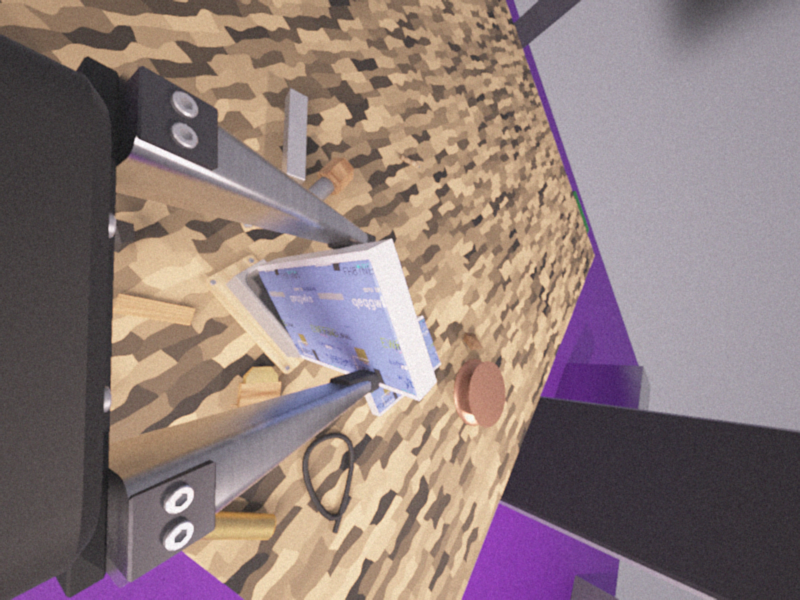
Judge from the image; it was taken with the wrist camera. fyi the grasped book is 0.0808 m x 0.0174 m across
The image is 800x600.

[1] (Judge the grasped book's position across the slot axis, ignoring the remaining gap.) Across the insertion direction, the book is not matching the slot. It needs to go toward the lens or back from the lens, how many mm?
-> Back from the lens, 7.7 mm.
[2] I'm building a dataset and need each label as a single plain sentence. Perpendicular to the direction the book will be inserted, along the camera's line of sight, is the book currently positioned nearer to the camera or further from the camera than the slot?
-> It is positioned nearer to the camera.
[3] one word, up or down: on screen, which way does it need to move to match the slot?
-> up
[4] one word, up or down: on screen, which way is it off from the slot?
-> down
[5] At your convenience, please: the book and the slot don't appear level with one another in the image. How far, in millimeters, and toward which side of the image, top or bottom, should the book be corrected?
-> Toward the top, 2.3 mm
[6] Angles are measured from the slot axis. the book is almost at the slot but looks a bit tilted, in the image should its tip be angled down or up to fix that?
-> its tip should be angled down.
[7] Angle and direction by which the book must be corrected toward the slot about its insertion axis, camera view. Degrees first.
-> 9° counterclockwise
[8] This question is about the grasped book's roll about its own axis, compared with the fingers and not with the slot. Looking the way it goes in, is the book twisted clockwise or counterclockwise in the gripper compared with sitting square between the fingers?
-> It's twisted counterclockwise in the gripper.
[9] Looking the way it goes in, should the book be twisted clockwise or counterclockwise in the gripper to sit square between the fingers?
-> It should be twisted clockwise in the gripper.
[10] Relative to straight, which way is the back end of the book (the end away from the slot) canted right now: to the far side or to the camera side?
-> Far side
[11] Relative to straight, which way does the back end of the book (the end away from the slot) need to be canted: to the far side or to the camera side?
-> Camera side
